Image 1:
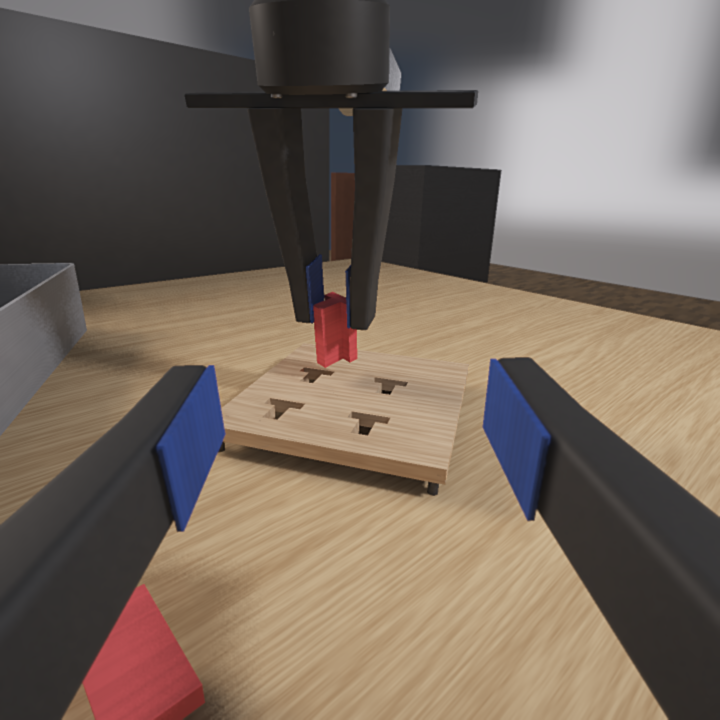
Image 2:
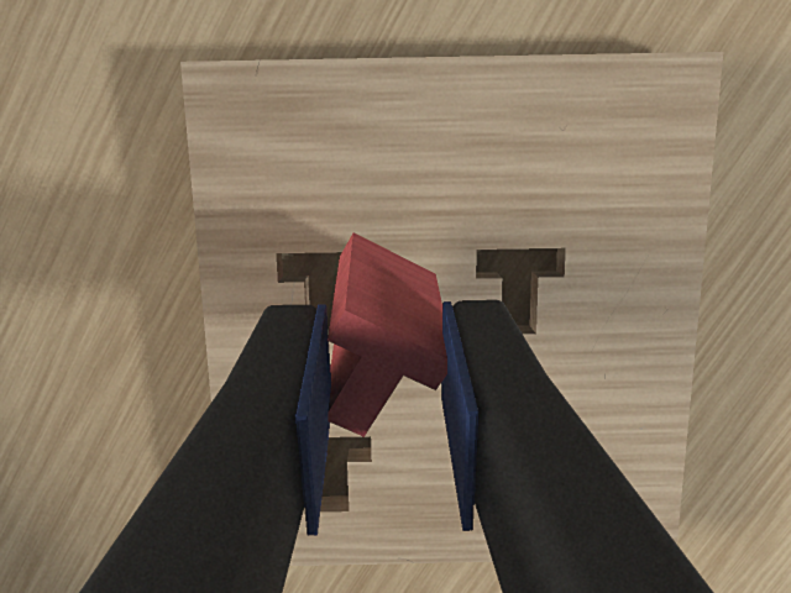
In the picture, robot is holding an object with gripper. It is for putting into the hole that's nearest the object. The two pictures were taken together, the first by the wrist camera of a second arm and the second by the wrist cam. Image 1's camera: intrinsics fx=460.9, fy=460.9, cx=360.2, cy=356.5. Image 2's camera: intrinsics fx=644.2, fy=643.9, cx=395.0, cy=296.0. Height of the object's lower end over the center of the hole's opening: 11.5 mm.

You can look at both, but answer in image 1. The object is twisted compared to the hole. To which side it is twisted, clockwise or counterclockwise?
Clockwise
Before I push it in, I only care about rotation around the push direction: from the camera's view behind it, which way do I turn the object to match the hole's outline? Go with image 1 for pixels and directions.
Counterclockwise
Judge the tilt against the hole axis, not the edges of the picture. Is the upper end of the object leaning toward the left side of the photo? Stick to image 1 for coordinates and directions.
Yes
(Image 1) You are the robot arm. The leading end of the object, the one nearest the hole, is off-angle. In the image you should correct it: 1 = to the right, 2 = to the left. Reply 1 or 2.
2
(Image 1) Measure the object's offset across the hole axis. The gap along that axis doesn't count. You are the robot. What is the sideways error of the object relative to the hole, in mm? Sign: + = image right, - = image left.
+13.0 mm
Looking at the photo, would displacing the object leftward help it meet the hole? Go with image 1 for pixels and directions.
Yes
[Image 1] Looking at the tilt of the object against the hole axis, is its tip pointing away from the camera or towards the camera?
Away
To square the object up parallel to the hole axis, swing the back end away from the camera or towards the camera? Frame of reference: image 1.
Away
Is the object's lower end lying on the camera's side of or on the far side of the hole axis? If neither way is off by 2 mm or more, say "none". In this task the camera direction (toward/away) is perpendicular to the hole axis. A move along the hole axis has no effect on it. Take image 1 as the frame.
none
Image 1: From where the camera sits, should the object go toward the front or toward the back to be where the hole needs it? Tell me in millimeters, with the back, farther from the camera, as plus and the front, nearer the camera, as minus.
+1.1 mm
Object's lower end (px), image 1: [333, 359]
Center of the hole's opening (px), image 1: [312, 375]
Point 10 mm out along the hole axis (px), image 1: [312, 360]
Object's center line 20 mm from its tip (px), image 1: [332, 330]
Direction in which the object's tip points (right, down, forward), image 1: [0.02, 0.85, 0.53]
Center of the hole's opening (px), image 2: [322, 296]
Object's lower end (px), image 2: [373, 291]
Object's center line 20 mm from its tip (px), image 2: [372, 333]
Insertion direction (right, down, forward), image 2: [-0.01, -0.23, 0.97]
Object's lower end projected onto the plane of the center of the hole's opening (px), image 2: [374, 280]
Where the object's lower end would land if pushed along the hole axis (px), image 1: [333, 376]
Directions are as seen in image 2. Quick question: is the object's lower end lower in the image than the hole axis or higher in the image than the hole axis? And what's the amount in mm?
3.9 mm higher
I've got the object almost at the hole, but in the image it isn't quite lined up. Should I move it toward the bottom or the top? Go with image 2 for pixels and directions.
bottom
